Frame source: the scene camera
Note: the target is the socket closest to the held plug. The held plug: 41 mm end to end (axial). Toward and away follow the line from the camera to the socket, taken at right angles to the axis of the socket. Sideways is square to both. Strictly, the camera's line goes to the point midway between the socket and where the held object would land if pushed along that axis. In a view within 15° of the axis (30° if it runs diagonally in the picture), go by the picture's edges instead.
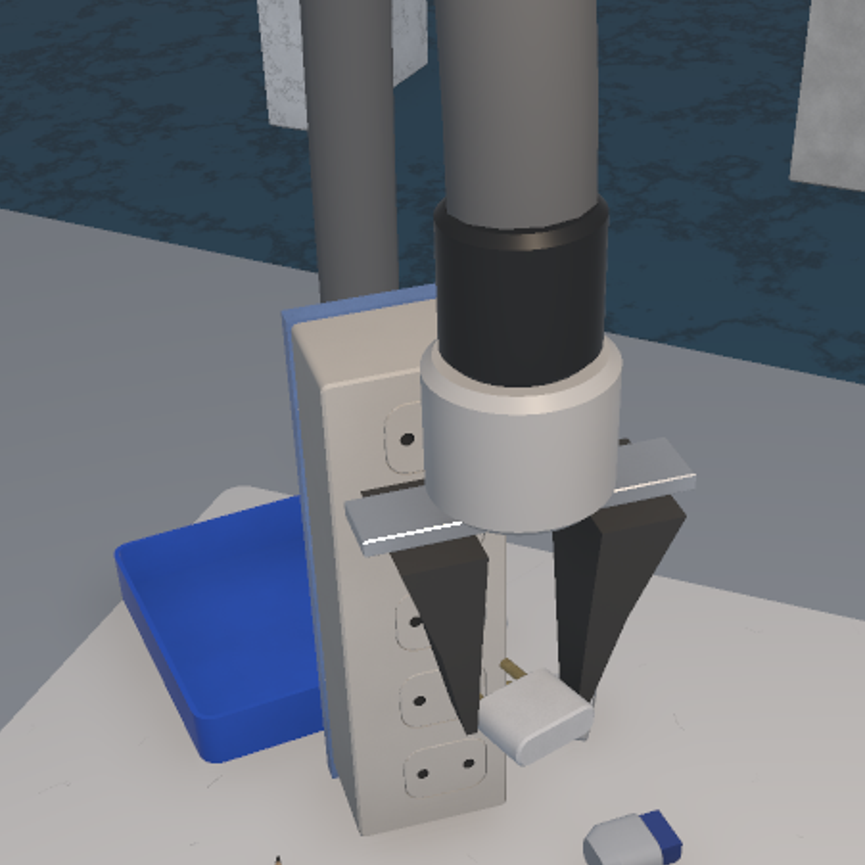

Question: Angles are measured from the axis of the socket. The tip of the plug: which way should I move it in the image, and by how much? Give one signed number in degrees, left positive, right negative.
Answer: -18.3°
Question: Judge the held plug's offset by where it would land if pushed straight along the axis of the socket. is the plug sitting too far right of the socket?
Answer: yes
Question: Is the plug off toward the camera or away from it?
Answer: away
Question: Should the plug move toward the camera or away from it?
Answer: toward
